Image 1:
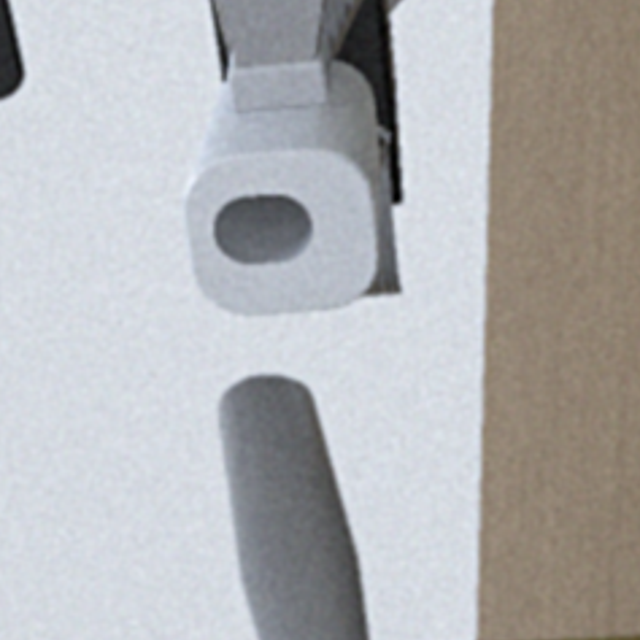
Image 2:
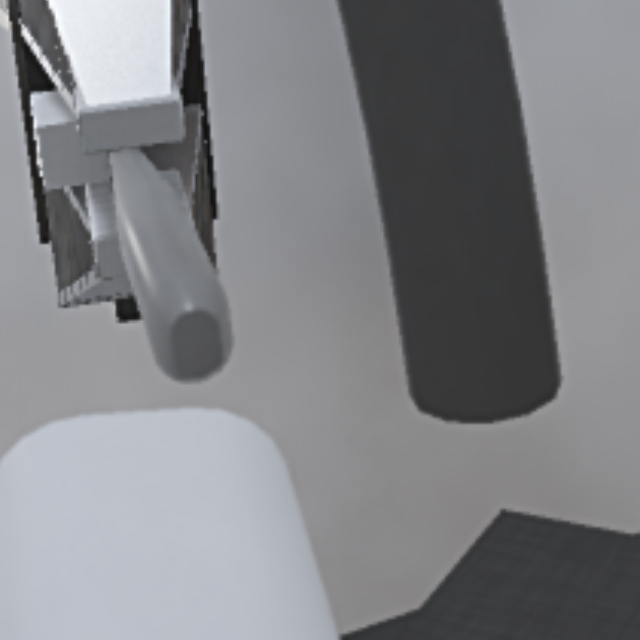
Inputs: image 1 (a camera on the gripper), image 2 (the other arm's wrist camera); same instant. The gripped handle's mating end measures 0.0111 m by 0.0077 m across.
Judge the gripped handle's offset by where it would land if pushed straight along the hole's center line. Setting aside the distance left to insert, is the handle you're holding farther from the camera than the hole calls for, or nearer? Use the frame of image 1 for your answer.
Farther
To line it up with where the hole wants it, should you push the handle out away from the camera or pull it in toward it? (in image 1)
Pull in
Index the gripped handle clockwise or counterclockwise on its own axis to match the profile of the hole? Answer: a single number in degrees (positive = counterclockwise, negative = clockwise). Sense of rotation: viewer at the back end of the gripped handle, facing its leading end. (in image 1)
5
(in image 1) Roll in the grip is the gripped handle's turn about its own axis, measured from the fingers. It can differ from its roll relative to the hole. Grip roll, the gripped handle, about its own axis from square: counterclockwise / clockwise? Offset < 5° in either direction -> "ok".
ok
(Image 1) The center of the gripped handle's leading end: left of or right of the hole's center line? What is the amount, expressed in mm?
3 mm right
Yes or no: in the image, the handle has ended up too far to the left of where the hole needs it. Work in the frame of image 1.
No
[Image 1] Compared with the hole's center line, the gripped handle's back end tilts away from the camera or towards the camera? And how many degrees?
4° towards
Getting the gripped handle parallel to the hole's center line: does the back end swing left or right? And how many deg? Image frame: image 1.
9° left
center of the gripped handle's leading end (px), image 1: (262, 392)
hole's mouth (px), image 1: (262, 229)
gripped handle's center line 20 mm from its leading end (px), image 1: (282, 484)
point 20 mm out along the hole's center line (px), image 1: (250, 297)
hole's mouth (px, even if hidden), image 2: (125, 526)
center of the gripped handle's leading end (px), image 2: (196, 343)
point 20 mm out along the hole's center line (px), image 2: (105, 381)
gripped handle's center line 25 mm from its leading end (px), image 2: (163, 258)
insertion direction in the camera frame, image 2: [0.12, 0.30, -0.95]
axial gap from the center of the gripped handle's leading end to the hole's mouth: 27 mm
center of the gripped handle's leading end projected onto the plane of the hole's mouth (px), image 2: (241, 527)
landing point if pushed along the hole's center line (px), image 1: (277, 291)
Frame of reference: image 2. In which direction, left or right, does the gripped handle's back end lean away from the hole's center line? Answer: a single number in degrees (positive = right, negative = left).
-2
